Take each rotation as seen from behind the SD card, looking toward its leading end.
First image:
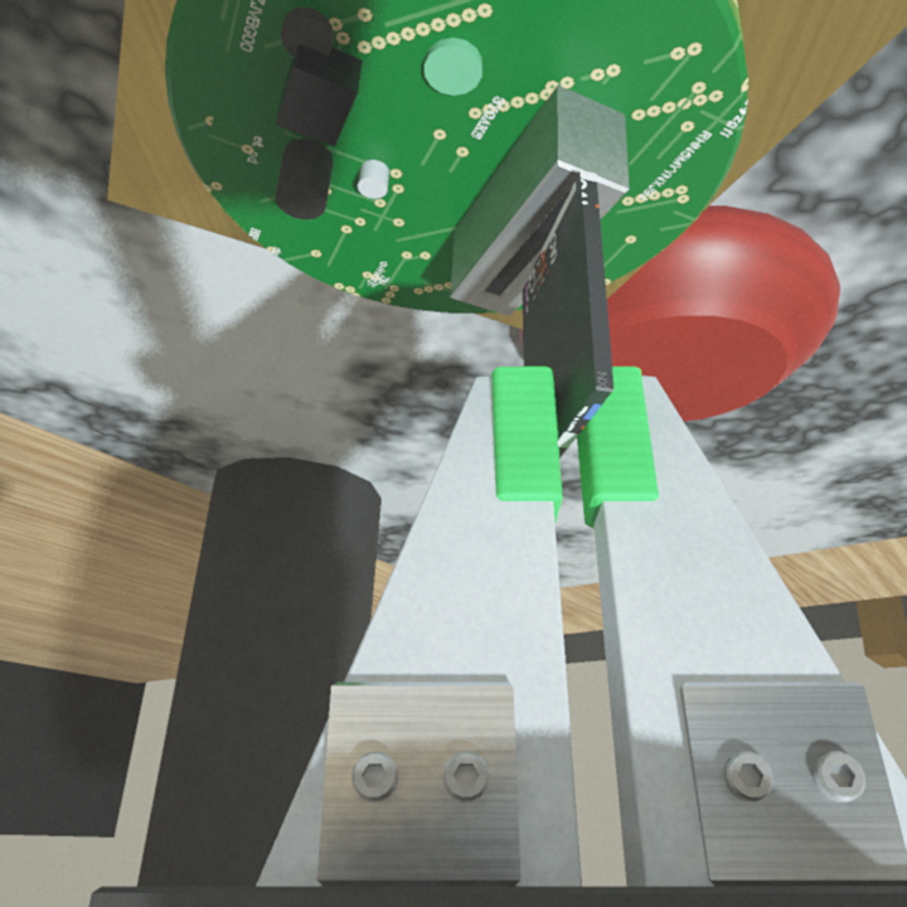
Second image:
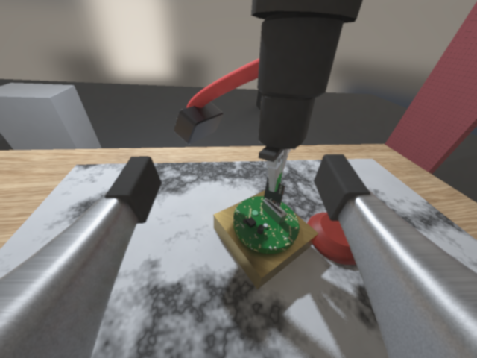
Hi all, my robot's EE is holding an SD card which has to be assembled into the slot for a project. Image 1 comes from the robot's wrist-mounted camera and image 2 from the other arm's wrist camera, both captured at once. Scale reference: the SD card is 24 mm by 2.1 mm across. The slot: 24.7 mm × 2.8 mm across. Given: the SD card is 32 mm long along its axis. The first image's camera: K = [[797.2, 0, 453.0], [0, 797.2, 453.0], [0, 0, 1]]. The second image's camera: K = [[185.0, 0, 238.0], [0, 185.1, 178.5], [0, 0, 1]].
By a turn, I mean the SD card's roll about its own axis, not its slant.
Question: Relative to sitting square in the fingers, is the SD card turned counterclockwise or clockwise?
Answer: Clockwise
